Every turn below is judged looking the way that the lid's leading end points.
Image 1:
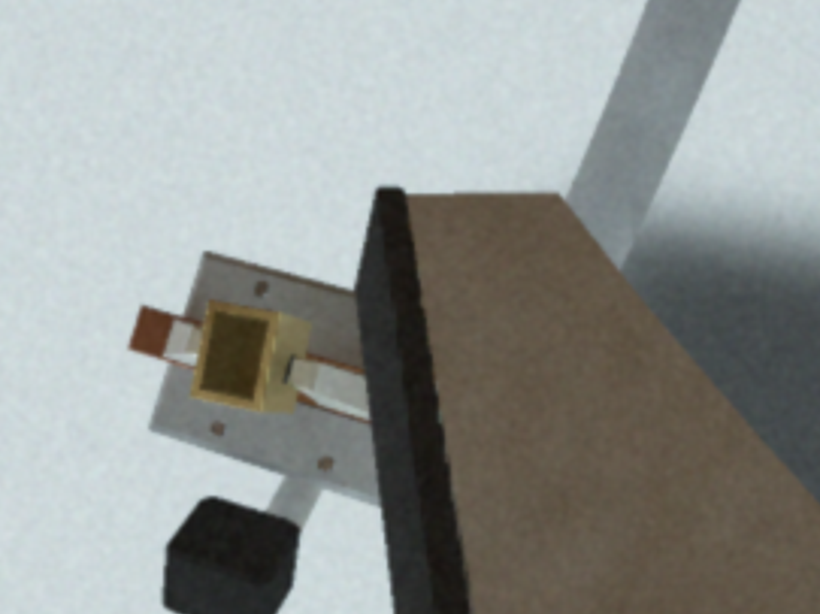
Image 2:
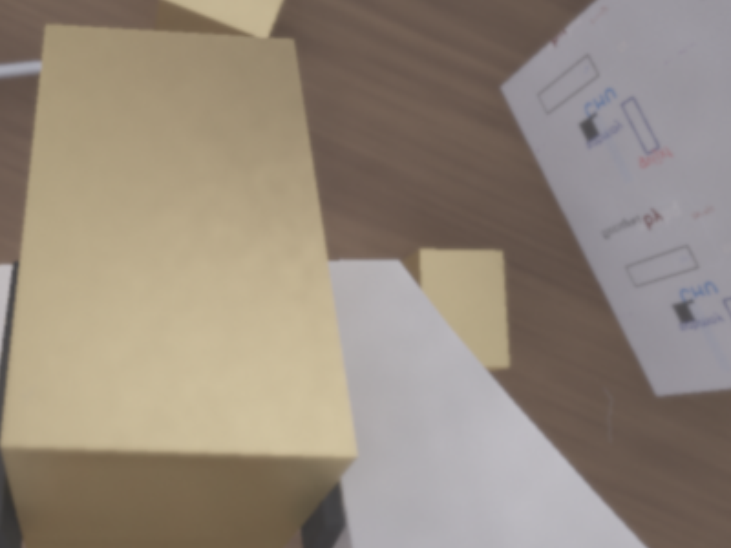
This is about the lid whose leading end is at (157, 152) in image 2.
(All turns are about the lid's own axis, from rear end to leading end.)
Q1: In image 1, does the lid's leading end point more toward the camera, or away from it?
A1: Toward

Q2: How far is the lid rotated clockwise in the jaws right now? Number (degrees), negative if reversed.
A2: 5
